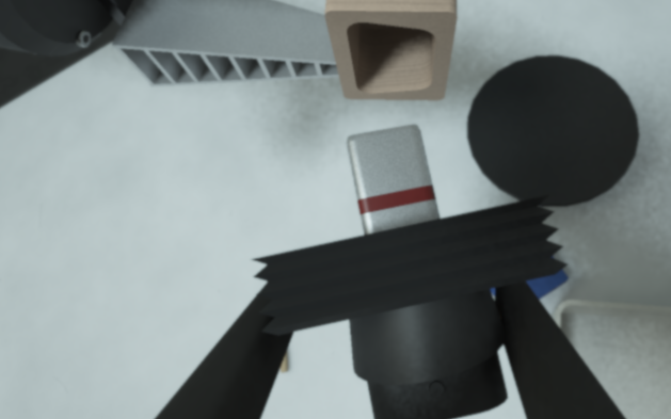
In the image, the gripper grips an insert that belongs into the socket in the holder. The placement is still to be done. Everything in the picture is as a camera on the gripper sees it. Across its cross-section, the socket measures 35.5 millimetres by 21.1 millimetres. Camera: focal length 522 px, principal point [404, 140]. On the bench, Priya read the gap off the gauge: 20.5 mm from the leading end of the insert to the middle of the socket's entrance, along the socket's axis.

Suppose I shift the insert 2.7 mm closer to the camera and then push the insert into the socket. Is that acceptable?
Not yet. Swing the insert's back end 13.3° left and 11.6° closer to the camera, pivoting on its tip. Turn it 2.3° clockwise, as seen from its back end. Then make that move, and slide it straight in.
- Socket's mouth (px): [392, 62]
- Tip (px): [385, 139]
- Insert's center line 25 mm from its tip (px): [406, 239]
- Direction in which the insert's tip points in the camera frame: [-0.21, -0.96, 0.17]
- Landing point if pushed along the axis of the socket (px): [387, 67]
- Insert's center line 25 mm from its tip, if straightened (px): [382, 240]
